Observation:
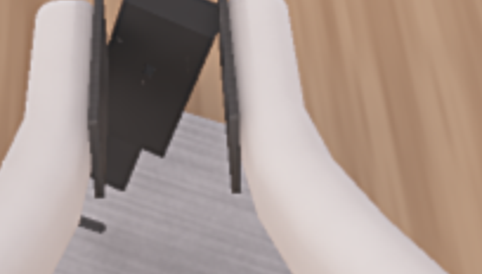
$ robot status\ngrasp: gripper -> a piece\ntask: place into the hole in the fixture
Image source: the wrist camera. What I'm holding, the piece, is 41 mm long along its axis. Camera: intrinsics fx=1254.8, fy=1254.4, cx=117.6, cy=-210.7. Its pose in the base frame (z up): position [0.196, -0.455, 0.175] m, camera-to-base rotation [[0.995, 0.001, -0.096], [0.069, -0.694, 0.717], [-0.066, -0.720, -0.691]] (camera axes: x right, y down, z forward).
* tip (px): (107, 182)
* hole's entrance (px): (85, 222)
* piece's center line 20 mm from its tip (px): (137, 103)
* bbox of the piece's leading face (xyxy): [88, 172, 126, 193]
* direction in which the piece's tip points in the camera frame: [-0.19, 0.69, 0.70]
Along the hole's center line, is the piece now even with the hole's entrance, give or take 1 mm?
no
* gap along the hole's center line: 6.3 mm
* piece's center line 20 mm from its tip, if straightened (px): (95, 97)
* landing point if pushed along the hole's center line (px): (110, 206)
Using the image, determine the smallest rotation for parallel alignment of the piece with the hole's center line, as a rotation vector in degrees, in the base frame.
[-1, -15, 0]
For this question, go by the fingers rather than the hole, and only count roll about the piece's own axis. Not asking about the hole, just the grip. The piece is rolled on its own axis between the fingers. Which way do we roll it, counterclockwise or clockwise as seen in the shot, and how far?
Counterclockwise, 21°
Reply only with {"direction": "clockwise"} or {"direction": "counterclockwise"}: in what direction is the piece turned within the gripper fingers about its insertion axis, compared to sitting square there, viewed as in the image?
{"direction": "clockwise"}
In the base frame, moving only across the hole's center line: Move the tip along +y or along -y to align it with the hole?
-y
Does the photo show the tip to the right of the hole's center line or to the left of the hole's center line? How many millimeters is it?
3.6 mm right
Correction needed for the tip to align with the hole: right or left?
left
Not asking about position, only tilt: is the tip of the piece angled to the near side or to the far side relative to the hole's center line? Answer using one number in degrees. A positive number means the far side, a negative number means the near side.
4
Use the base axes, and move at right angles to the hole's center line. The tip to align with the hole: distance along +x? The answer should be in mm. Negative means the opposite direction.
-3.2
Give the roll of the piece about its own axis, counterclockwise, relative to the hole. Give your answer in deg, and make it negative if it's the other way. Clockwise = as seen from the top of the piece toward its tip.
1
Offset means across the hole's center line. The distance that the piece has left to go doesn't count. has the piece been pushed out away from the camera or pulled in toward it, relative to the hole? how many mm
pushed out away from the camera, 1.6 mm
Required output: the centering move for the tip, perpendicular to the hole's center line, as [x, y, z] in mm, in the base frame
[-3.2, -2.4, 0.0]
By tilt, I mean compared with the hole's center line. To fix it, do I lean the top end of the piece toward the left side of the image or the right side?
Left side
